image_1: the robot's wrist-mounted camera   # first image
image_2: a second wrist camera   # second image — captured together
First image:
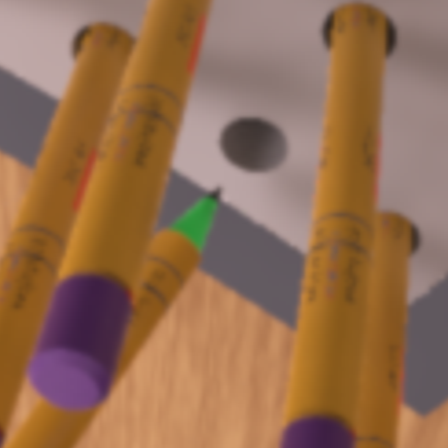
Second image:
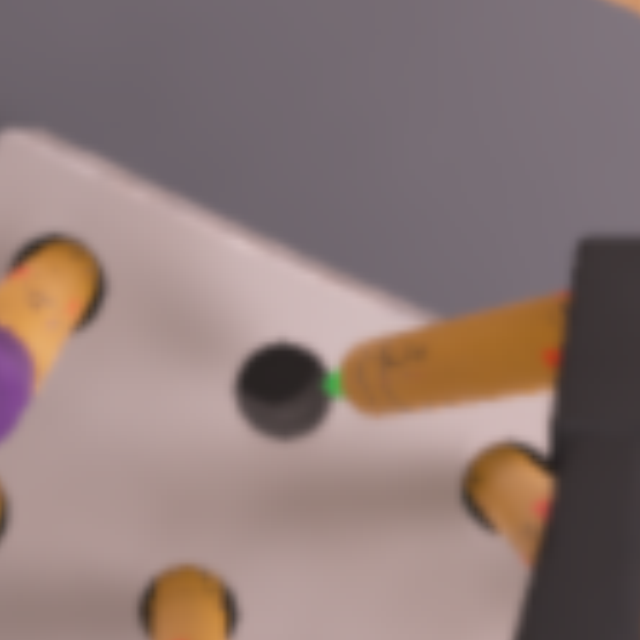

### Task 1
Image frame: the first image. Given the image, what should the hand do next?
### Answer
Tilt the held pen's rear end 17° to the right and 11° nearer to the camera, pivoting on its leading end. Shift the held pen 3.8 mm to the right and 1.7 mm nearer to the camera. Then slide it straight in.
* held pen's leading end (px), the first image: [220, 188]
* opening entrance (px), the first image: [253, 145]
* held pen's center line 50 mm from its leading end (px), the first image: [56, 424]
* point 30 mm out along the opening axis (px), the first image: [231, 265]
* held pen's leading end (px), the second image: [324, 387]
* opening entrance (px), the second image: [284, 391]
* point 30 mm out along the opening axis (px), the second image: [298, 431]
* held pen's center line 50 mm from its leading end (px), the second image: [535, 346]
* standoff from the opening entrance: 10.8 mm
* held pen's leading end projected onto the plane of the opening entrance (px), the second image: [317, 375]
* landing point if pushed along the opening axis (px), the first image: [228, 148]
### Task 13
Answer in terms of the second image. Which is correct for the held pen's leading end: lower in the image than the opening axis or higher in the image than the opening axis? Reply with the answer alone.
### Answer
higher
